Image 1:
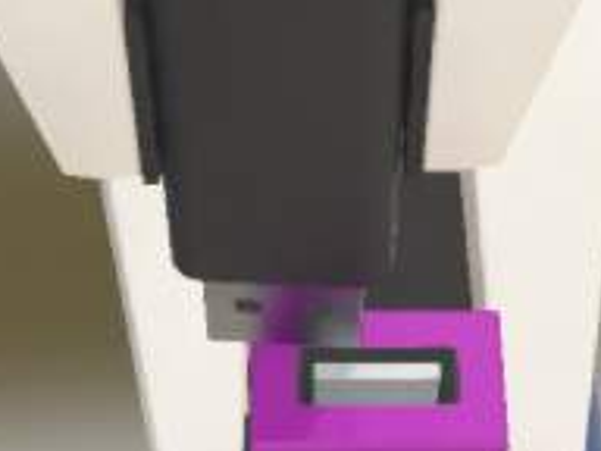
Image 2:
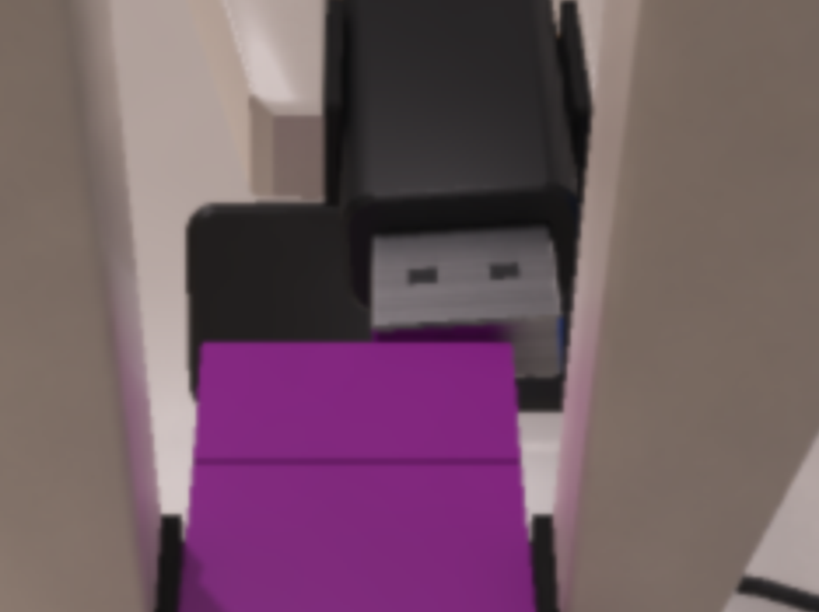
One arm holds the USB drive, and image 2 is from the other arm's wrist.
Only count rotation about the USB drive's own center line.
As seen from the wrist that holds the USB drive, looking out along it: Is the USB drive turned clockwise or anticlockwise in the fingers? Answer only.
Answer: clockwise
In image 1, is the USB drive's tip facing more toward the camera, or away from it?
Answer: away
